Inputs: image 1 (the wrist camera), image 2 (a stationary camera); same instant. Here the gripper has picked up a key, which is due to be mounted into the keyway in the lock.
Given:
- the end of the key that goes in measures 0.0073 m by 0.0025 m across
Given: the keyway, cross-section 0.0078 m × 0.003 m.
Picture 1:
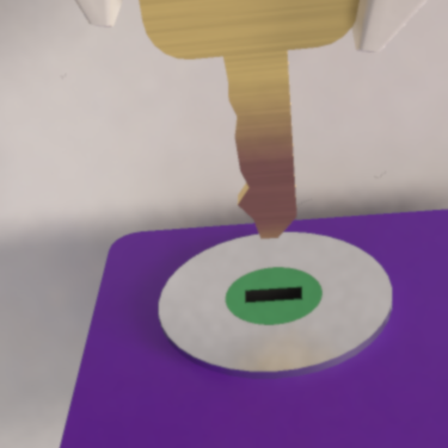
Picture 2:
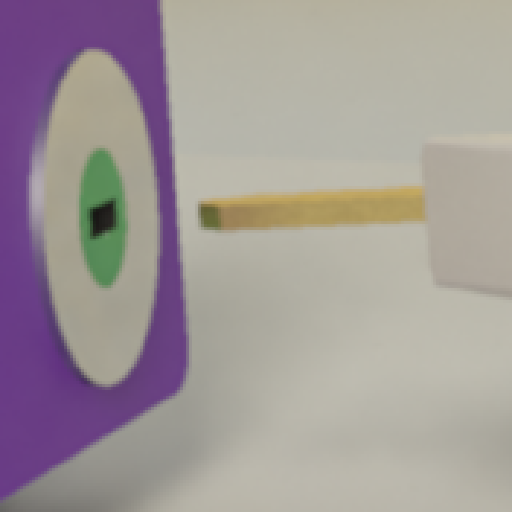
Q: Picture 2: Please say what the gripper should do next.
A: It's lined up and straight, so push it straight in.
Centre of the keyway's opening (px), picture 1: x=273, y=295
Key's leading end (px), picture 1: x=269, y=233
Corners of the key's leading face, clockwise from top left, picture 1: x=261, y=228, x=278, y=227, x=278, y=238, x=261, y=239
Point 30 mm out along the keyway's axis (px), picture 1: x=255, y=84
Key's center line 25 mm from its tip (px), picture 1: x=253, y=42
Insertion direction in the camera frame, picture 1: [0.12, 0.75, 0.65]
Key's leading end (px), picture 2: x=201, y=213
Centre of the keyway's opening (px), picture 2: x=103, y=218
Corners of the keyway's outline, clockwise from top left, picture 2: x=87, y=208, x=115, y=196, x=118, y=227, x=90, y=240
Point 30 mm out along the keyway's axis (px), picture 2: x=408, y=206
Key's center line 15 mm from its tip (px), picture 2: x=355, y=206
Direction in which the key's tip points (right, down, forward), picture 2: [-0.94, 0.03, 0.34]
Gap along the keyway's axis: 10.0 mm
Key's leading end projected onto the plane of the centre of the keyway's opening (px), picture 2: x=102, y=217
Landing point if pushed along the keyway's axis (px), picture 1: x=274, y=295
